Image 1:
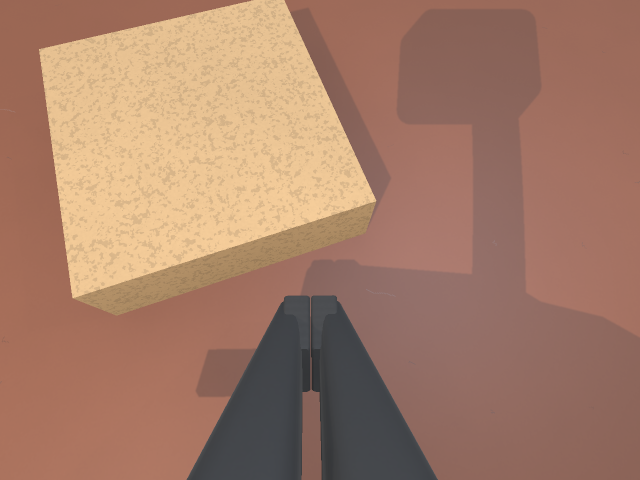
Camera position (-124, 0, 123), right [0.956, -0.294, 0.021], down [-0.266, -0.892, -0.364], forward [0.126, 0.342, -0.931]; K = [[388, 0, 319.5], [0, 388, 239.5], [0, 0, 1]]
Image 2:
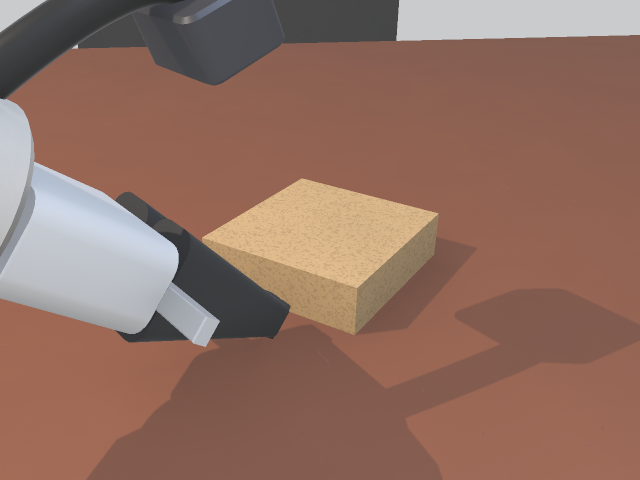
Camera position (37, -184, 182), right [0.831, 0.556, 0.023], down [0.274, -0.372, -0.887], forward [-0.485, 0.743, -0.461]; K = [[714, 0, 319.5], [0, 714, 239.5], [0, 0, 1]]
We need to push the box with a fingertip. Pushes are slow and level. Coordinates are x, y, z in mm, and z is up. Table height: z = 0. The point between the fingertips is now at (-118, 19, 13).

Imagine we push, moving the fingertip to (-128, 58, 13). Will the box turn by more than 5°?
No.

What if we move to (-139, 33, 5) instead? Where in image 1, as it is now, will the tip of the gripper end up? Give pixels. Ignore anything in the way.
(232, 297)
